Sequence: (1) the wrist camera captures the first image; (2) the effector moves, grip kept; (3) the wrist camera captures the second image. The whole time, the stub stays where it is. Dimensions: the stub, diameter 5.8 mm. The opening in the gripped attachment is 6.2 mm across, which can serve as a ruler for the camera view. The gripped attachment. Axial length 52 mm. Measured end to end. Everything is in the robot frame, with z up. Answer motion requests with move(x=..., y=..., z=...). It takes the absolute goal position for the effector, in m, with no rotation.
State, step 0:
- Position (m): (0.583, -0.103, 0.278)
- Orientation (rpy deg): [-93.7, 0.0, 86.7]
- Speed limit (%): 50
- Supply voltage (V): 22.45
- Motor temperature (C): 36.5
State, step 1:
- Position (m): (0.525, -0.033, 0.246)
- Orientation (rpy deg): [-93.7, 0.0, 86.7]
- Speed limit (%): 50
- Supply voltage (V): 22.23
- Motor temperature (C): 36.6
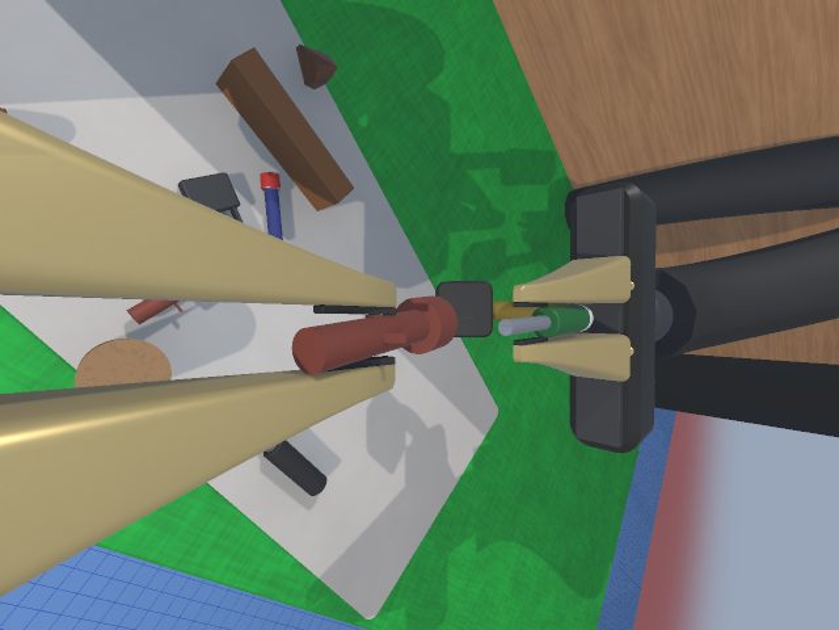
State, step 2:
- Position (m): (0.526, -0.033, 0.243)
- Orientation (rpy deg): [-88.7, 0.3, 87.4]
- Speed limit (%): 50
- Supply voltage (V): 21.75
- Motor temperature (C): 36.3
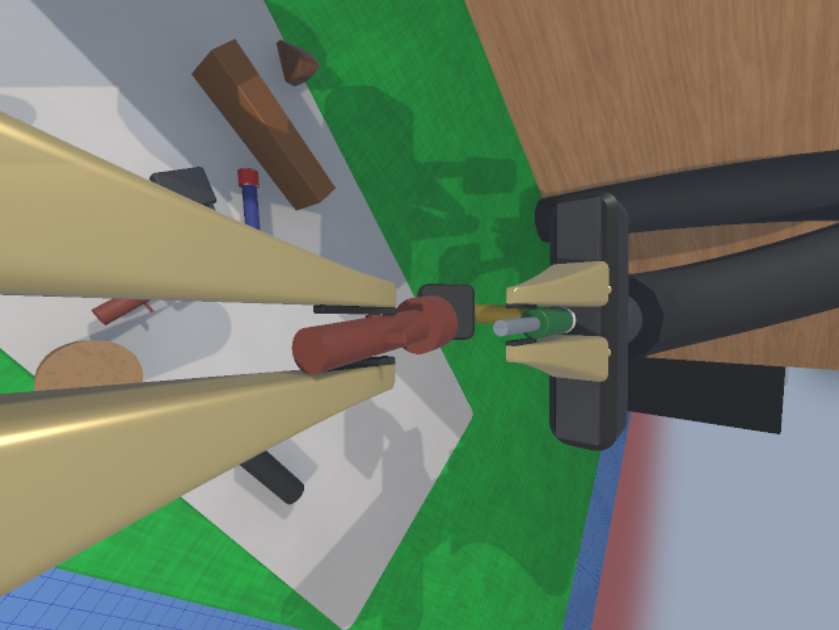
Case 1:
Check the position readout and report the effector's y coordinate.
-0.033
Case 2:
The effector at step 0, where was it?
(0.583, -0.103, 0.278)
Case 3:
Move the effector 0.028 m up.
move(x=0.526, y=-0.033, z=0.271)
